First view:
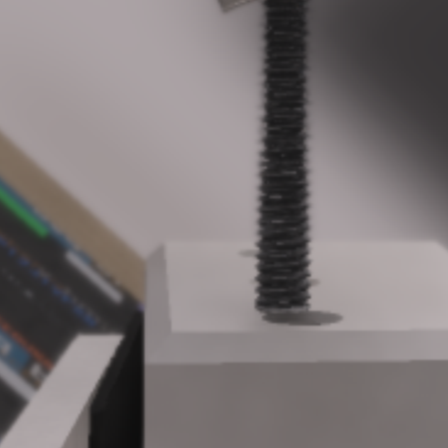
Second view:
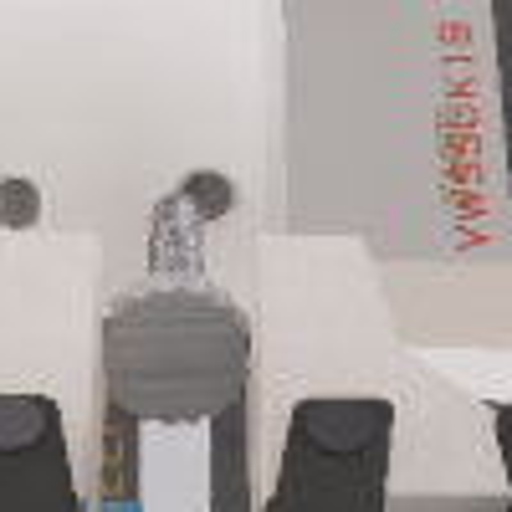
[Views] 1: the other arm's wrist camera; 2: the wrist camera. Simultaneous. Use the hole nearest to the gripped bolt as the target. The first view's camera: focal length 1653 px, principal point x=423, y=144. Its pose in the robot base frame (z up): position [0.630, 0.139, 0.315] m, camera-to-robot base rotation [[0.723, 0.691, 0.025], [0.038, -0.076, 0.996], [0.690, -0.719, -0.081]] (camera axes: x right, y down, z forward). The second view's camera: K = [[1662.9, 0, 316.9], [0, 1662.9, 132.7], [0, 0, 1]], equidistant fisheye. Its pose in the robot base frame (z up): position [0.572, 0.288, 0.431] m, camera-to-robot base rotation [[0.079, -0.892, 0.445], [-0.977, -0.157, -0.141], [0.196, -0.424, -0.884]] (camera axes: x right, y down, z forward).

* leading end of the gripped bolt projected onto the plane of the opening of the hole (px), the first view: x=282, y=311
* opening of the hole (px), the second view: x=206, y=199
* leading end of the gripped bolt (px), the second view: x=176, y=215
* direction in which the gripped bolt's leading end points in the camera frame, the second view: [-0.07, -0.29, 0.95]
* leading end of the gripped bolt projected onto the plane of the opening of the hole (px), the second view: x=176, y=214

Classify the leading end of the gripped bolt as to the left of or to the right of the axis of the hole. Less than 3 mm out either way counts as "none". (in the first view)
none

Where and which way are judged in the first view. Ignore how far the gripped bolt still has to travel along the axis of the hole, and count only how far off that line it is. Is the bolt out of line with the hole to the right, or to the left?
left
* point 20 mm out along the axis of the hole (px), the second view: x=213, y=277
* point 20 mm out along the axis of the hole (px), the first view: x=306, y=77
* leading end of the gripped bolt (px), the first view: x=282, y=309
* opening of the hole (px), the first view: x=302, y=317
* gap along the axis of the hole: 0 mm
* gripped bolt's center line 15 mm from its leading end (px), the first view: x=284, y=133

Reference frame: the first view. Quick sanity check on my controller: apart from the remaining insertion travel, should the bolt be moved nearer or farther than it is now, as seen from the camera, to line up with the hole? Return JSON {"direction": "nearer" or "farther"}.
{"direction": "nearer"}

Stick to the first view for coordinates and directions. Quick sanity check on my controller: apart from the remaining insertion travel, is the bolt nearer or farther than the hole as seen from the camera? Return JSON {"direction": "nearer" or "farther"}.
{"direction": "farther"}

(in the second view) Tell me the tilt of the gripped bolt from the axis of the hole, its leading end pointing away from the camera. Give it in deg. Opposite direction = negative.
0
